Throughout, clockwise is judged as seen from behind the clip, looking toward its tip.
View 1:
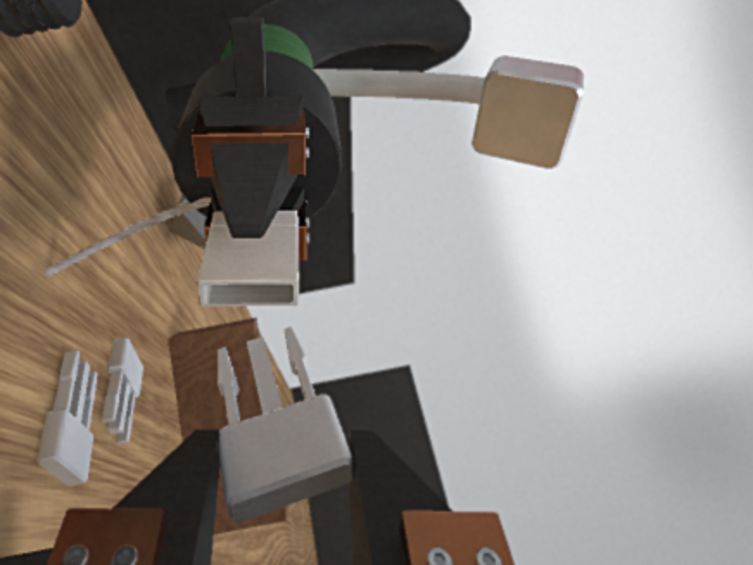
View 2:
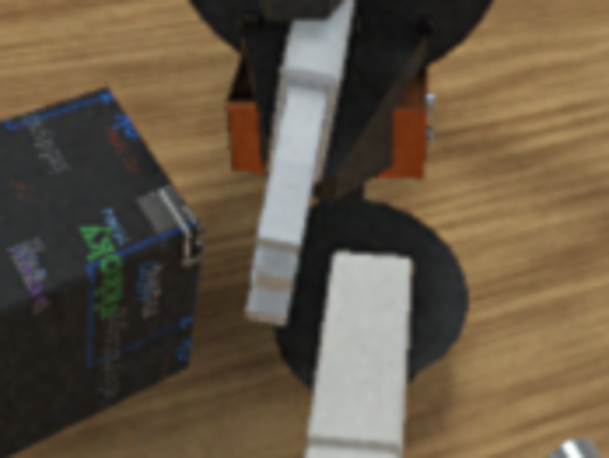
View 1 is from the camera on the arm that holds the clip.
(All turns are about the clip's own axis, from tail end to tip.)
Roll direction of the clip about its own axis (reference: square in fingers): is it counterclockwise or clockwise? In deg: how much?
Counterclockwise, 10.9°
